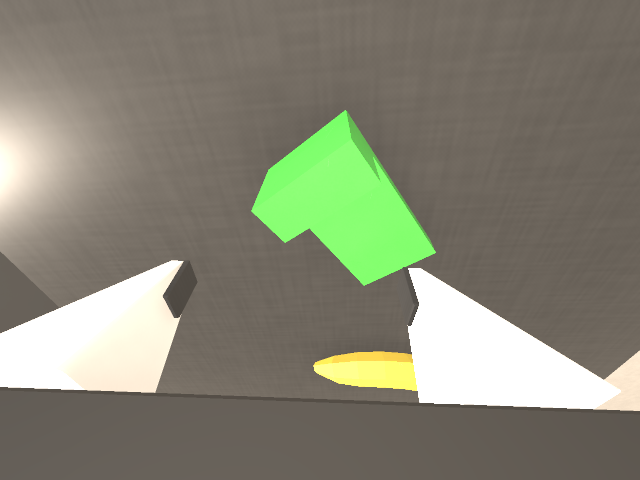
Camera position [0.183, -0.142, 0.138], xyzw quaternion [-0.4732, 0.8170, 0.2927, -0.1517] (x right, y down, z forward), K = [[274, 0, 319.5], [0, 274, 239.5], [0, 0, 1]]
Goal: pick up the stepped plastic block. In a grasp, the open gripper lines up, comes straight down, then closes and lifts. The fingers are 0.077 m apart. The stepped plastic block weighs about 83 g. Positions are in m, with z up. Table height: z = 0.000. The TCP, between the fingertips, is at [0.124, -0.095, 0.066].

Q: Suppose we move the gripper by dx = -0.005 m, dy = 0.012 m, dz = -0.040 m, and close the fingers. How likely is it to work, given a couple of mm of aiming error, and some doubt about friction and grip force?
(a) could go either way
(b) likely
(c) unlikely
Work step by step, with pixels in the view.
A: Open fingertips: [215, 229] and [364, 233]
Their height above the table: 0.026 m
Way in: clear.
The fingers overlap it by 0.015 m from their tips.
They meet a corner or a slope.
That's too steep for friction to hold.
Answer: c

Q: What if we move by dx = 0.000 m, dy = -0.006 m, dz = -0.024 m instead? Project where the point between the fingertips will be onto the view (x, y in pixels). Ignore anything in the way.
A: [312, 230]
